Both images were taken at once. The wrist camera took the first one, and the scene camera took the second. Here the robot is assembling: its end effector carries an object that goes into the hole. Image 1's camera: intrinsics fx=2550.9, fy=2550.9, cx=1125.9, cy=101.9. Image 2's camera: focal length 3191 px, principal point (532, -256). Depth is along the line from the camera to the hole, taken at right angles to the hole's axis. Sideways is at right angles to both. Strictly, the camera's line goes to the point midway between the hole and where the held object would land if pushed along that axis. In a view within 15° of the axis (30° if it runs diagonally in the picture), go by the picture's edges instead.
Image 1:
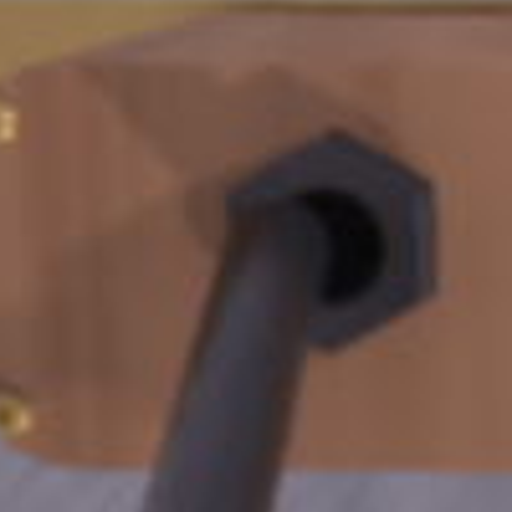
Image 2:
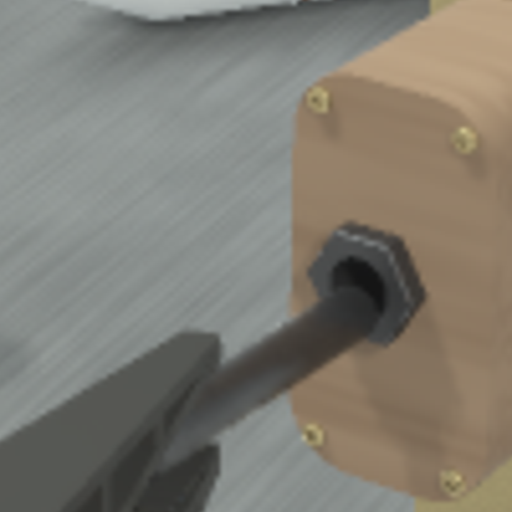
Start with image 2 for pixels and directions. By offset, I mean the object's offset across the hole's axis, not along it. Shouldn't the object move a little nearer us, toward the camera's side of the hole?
Yes
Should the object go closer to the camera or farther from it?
Closer
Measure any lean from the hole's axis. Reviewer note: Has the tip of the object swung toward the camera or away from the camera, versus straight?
The tip has swung 17° away from the camera.
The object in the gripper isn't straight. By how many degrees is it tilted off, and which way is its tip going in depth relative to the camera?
17°, tip away from the camera
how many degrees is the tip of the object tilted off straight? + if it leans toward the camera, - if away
-17°
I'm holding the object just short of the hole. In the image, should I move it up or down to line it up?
up
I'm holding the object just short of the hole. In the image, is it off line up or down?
down
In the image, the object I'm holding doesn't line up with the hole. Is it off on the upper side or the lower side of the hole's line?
lower
